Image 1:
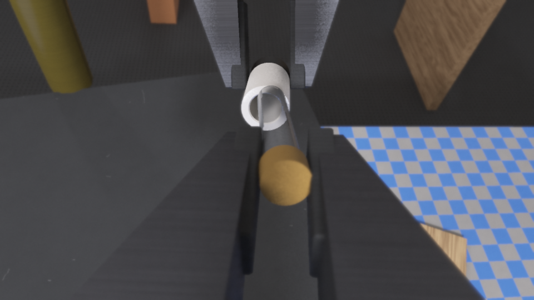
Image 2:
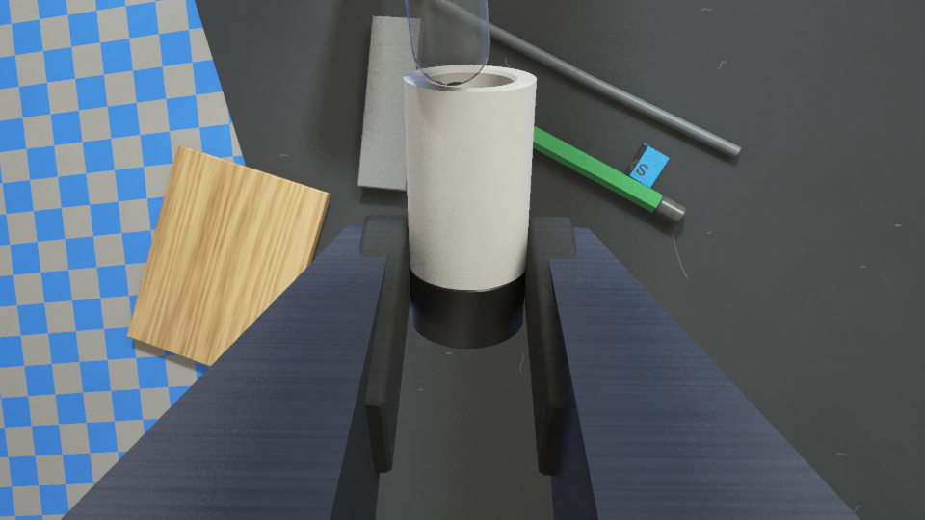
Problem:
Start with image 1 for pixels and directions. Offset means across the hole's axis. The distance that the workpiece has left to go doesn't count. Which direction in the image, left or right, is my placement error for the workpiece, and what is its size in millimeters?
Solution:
Right, 1.1 mm
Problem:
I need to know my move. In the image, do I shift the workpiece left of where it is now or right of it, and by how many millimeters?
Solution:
Left of it, 1.1 mm
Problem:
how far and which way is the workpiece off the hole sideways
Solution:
1.1 mm right
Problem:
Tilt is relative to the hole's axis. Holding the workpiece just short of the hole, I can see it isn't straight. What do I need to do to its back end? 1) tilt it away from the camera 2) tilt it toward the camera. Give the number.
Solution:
1
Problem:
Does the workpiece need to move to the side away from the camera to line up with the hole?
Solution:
Yes
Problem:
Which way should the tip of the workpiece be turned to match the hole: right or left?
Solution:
Right
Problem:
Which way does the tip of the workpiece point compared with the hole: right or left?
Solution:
Left
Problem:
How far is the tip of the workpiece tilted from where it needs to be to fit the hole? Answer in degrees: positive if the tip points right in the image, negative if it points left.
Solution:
-6°
